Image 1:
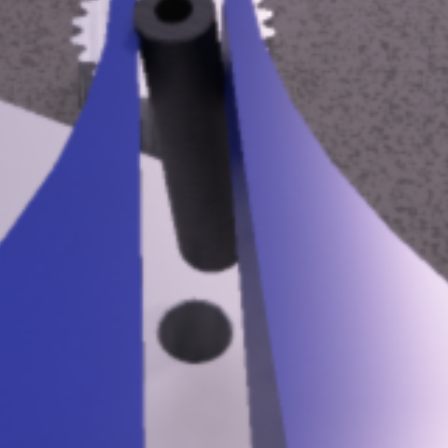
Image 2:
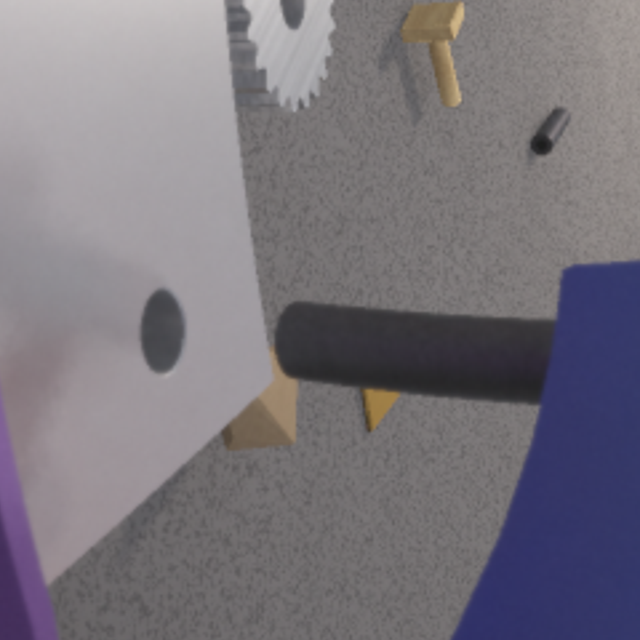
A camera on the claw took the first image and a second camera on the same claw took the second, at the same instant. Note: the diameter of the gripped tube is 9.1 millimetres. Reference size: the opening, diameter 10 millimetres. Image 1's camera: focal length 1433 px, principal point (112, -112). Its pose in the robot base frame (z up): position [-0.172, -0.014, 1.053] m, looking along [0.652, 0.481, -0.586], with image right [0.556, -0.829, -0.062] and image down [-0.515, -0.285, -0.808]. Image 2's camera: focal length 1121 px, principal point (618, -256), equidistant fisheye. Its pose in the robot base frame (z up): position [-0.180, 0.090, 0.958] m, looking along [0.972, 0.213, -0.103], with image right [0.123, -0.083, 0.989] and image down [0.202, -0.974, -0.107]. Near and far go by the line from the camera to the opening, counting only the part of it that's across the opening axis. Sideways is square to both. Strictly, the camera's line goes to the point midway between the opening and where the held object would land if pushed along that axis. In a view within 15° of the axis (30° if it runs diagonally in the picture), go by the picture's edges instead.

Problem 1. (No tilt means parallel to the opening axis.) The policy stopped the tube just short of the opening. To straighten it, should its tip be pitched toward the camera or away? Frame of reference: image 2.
Its tip should be pitched toward the camera.
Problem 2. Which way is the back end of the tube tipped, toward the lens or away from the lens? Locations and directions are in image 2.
Toward the lens
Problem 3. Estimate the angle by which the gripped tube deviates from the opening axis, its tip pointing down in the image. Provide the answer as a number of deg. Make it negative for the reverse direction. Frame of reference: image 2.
-3.5
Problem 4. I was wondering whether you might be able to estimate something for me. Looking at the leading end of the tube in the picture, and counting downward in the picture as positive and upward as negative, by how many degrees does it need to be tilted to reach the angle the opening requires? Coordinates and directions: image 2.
+3.5°
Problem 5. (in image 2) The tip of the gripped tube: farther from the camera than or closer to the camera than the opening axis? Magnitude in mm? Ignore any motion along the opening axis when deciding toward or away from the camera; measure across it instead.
farther, 4 mm
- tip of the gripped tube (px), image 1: (212, 242)
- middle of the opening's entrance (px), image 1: (194, 330)
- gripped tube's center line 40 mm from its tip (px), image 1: (180, 47)
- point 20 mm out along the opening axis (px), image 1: (190, 232)
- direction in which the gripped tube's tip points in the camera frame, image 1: [0.14, 0.71, 0.69]
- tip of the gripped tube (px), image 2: (297, 340)
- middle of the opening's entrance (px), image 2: (164, 332)
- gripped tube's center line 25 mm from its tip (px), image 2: (506, 360)
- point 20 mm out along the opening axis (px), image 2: (326, 344)
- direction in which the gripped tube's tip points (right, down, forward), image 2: [-0.96, 0.13, 0.26]
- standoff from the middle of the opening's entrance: 15 mm
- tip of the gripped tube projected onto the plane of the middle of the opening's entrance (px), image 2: (181, 331)
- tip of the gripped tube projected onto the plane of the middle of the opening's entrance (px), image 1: (214, 313)
